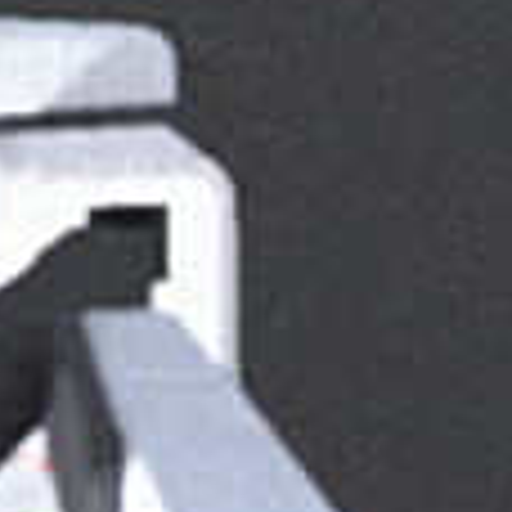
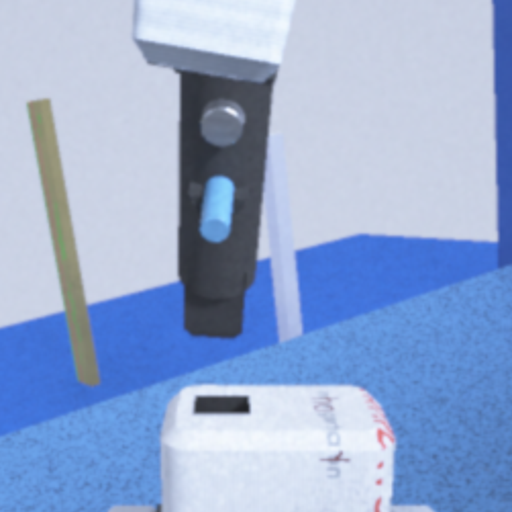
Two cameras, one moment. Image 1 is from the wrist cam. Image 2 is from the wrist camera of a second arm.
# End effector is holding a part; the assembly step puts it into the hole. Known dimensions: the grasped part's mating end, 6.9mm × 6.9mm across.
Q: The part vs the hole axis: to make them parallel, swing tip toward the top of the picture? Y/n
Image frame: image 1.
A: No
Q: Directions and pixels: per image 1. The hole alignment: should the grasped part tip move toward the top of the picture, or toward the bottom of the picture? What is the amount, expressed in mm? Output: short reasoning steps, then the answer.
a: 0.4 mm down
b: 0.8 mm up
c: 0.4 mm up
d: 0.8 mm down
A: Tip at [120, 263], hole at [128, 243]
Gap along the axis ≈ 11.3 mm
Pushed straight in, it lands at [99, 235]
Its miss has a component of 8.8 px toward the top of the picture
Scale that way ≈ 11.31 px/mm
Offset = 8.8 / 11.31 = 0.8 mm
So: d
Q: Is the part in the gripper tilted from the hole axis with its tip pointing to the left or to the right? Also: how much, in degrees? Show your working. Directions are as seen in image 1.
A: Tip at [120, 263]
20 mm back along its center line: [36, 337]
If it were straight, that would be at [168, 325]
The difference has a component of 126.2 px to the left
At about 14.1 px/mm, that's 126.2 / 14.1 = 9.0 mm
Its rear end leans asin(9.0 / 20) = 27° that way, so its tip points to the right
So: Right, 27°
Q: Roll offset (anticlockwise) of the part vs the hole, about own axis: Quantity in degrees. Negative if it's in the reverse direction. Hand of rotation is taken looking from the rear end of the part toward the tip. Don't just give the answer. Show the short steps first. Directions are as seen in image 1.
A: Across its tip, its midline runs from [91, 260] to [151, 266]
Matched to the hole, that would run from [91, 261] to [151, 265]
So it's rolled about 2° clockwise
So: -2
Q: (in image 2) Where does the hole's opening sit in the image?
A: [221, 404]
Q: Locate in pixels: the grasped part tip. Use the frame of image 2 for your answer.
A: [214, 324]
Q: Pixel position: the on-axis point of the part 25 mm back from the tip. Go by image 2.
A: [223, 136]
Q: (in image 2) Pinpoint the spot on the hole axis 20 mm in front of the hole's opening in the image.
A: [221, 249]
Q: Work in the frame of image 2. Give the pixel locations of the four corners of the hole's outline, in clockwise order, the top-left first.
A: [194, 395], [250, 395], [250, 415], [192, 414]
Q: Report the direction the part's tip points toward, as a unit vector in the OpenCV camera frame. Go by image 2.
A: [-0.05, 0.71, 0.71]
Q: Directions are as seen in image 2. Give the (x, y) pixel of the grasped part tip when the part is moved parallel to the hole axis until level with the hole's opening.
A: [214, 411]
